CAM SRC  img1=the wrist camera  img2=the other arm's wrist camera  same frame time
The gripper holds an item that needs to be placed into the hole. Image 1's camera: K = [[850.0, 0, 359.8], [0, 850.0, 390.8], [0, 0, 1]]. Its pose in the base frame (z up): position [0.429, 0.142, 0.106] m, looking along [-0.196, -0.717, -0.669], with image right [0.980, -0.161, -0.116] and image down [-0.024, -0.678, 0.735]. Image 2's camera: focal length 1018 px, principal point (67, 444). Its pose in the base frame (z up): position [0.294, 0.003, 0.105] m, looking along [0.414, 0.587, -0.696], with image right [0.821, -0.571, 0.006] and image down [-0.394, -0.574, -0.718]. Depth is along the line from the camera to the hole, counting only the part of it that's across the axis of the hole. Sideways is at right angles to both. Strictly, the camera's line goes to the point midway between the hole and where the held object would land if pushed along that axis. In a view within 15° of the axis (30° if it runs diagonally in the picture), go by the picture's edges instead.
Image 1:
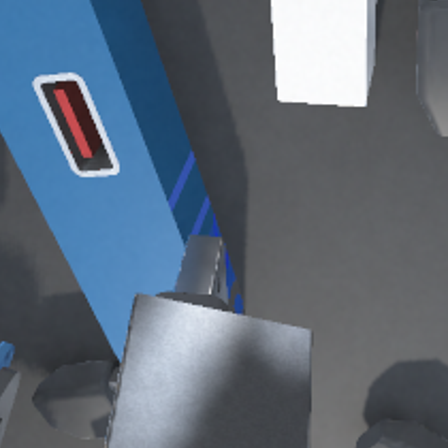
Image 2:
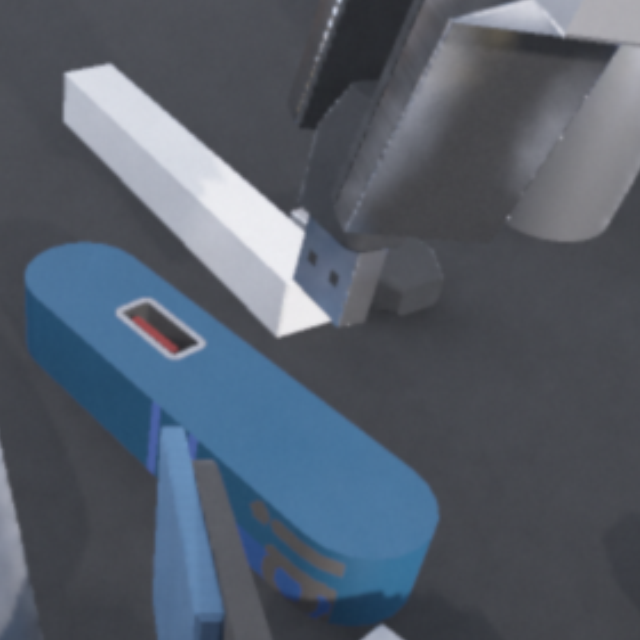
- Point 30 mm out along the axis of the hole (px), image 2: (176, 139)

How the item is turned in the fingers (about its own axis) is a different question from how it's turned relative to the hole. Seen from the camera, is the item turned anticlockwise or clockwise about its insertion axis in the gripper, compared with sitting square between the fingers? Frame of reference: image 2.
Anticlockwise

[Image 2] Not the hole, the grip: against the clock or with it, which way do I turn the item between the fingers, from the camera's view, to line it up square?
with
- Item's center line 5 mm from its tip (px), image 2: (336, 270)

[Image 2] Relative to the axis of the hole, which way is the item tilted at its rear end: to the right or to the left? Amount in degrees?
4° right

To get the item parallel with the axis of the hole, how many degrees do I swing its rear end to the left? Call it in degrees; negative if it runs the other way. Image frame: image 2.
4
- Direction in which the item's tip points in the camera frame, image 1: [0.03, -0.74, 0.68]
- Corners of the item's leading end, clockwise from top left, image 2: (290, 280), (317, 276), (365, 323), (336, 328)
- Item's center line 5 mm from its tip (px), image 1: (203, 296)
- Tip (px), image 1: (209, 271)

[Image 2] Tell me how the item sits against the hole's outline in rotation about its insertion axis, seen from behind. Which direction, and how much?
Clockwise, 14 degrees
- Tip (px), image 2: (326, 301)
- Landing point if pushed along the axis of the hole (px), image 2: (315, 352)
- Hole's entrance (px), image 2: (159, 327)
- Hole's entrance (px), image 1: (78, 127)

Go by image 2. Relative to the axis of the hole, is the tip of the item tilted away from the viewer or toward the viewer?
Toward

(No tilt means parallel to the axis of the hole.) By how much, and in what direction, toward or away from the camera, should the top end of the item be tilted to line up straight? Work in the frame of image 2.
3° toward the camera
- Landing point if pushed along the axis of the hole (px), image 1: (224, 229)

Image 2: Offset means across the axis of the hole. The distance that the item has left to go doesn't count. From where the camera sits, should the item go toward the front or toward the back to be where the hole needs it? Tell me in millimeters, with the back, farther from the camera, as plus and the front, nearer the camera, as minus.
+1.0 mm

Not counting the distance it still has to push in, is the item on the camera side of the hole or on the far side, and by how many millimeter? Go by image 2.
On the camera side, 1.0 mm.
